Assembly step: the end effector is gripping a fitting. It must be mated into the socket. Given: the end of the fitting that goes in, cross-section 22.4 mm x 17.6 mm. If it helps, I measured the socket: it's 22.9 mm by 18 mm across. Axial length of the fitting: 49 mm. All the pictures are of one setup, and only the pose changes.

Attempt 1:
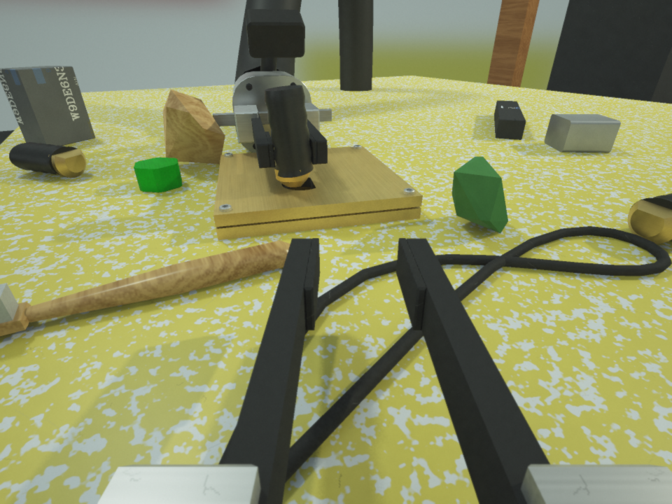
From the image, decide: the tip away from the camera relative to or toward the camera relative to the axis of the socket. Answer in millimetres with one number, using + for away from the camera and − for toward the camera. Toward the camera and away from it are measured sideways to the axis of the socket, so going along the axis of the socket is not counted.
-2.8

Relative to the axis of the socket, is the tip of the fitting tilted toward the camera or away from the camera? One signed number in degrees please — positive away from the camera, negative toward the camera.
-1

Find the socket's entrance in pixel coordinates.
(301, 183)

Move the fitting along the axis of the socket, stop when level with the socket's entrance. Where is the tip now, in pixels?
(297, 185)

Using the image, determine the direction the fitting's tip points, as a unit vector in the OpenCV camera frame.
[0.08, 0.87, 0.49]

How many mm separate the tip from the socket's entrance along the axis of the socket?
1.4 mm

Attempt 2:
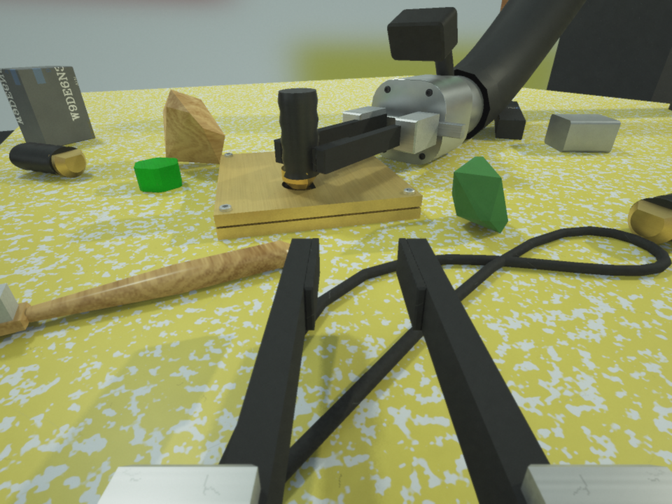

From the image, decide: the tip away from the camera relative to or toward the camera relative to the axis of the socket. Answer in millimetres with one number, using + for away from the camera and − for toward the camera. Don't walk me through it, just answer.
-3.2

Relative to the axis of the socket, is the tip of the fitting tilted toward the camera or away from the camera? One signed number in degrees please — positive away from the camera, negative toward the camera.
0

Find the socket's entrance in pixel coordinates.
(301, 183)

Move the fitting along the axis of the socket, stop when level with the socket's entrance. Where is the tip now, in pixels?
(302, 185)

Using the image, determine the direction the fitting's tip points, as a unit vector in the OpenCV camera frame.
[0.00, 0.87, 0.50]

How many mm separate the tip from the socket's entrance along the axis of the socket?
0.1 mm

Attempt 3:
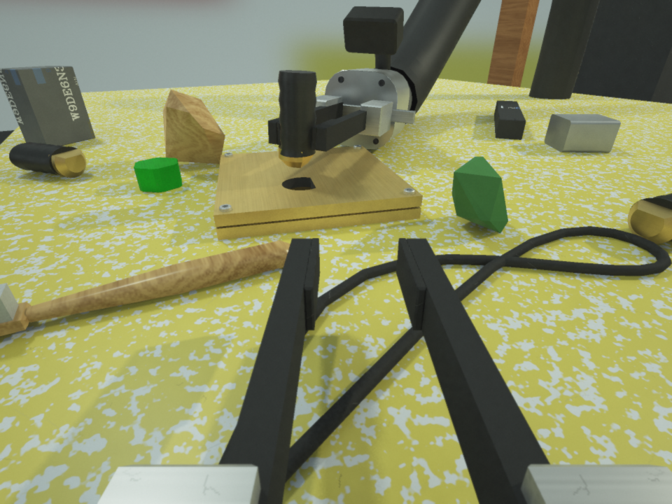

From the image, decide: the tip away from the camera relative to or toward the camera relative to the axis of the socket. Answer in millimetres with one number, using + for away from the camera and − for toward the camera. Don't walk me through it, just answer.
11.7

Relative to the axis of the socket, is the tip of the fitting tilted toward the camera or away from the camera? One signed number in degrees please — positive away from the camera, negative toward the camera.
0

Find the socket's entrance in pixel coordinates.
(301, 183)

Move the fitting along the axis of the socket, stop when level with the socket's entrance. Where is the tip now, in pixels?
(298, 177)

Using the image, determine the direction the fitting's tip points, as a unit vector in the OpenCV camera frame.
[-0.05, 0.87, 0.49]

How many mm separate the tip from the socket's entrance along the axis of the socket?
7.7 mm

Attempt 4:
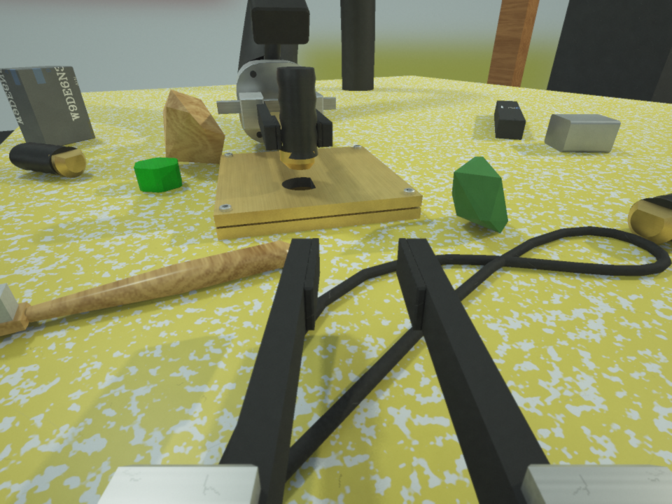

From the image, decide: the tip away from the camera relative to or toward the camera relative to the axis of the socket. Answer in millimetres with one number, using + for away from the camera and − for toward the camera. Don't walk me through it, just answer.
0.0

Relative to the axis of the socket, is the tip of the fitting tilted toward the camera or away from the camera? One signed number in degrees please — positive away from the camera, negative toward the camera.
0

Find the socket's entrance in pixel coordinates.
(301, 183)

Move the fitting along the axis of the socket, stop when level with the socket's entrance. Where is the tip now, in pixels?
(301, 183)

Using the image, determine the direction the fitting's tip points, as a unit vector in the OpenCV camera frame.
[0.00, 0.87, 0.50]

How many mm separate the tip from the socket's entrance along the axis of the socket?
10.1 mm

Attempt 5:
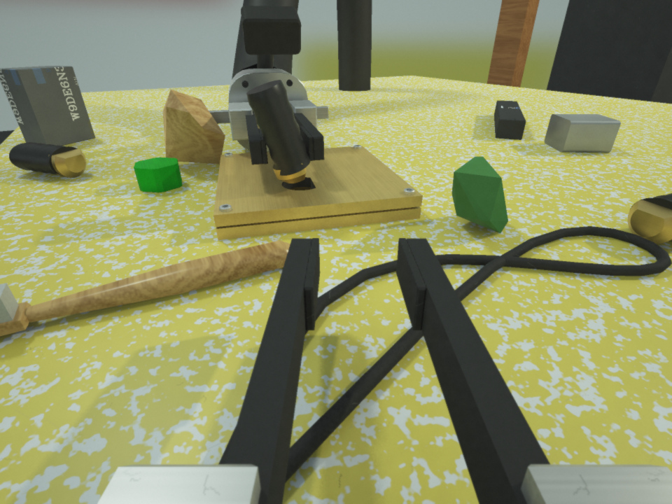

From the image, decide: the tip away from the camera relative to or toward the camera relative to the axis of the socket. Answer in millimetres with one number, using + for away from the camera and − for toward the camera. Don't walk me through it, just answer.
-1.4

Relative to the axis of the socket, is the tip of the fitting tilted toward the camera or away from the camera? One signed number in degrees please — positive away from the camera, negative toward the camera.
3

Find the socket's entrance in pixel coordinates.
(301, 183)

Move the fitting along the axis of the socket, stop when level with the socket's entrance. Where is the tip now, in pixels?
(298, 184)

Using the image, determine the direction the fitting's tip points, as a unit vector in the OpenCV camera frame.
[0.28, 0.79, 0.54]

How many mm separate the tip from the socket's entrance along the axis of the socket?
4.1 mm

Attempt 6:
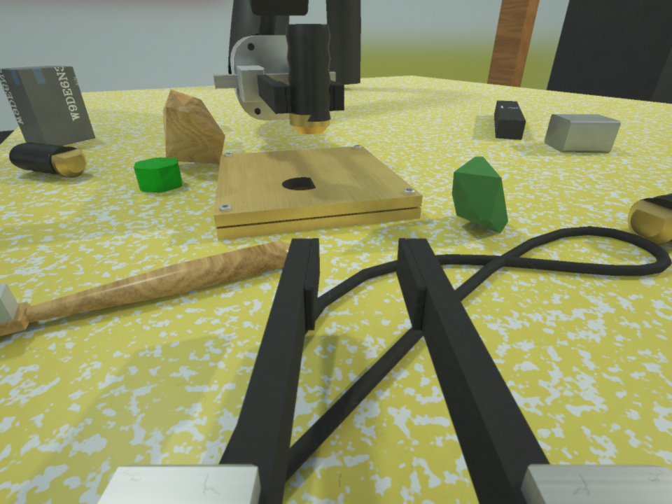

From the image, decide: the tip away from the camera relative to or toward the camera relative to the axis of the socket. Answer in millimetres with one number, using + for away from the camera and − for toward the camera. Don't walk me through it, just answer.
2.5

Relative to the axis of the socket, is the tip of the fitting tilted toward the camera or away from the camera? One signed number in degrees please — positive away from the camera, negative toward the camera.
0

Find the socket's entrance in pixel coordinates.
(301, 183)

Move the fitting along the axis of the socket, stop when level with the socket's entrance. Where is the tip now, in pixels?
(312, 181)

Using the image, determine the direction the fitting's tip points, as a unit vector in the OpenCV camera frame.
[0.00, 0.87, 0.50]

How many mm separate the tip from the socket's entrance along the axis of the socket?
28.2 mm

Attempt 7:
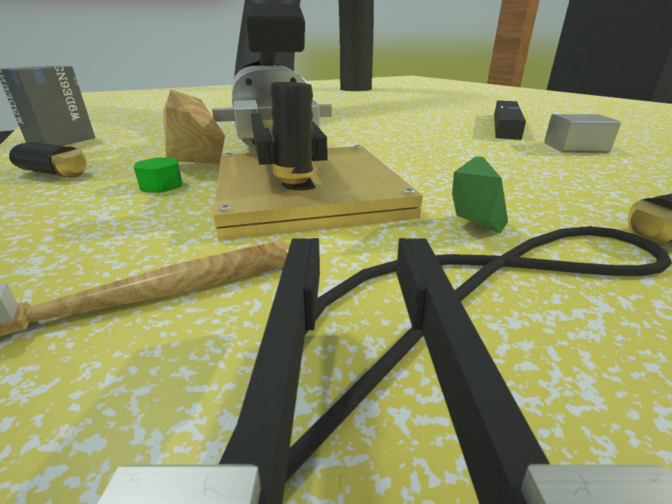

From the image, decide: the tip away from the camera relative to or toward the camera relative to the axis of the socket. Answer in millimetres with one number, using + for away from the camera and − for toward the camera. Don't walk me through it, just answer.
-2.2

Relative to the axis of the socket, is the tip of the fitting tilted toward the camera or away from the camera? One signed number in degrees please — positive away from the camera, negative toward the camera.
0

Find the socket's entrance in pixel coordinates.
(301, 183)

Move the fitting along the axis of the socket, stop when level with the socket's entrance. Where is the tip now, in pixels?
(294, 185)

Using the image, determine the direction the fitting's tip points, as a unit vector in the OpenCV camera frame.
[-0.03, 0.87, 0.49]

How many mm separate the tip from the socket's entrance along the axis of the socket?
3.1 mm

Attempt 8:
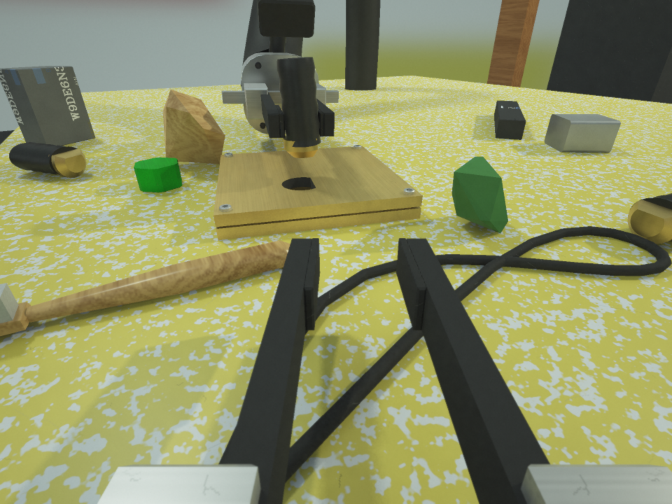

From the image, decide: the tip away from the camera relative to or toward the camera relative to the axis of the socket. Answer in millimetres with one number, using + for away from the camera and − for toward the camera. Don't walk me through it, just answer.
9.2

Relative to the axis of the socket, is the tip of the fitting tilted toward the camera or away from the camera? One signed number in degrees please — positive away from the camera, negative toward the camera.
-1

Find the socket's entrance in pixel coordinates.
(301, 183)

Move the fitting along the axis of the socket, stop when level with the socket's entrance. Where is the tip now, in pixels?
(306, 178)

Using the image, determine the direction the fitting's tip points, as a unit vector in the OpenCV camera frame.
[0.06, 0.87, 0.49]

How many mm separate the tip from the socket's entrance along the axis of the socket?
14.0 mm
